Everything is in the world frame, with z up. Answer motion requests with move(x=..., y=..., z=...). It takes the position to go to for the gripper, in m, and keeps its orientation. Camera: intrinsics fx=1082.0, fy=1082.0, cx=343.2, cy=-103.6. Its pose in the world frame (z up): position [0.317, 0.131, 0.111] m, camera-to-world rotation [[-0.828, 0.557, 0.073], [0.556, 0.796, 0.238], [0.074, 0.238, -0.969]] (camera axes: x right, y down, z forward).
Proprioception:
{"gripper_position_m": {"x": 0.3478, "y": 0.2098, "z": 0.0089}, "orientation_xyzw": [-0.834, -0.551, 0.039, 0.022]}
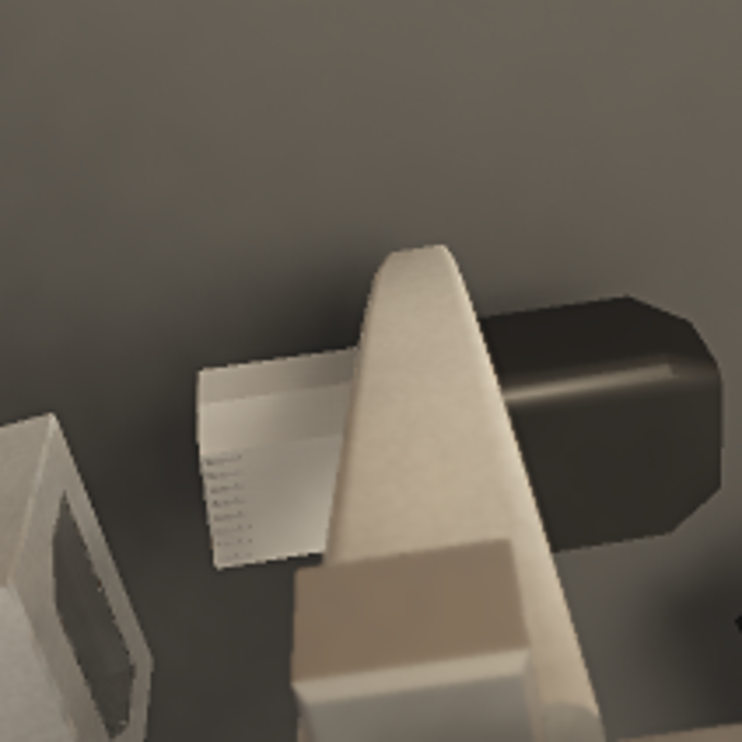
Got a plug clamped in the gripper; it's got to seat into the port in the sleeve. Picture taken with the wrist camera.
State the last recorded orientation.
[-0.834, -0.551, 0.039, 0.022]
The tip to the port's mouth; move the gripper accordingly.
move(x=0.3567, y=0.2058, z=0.0236)
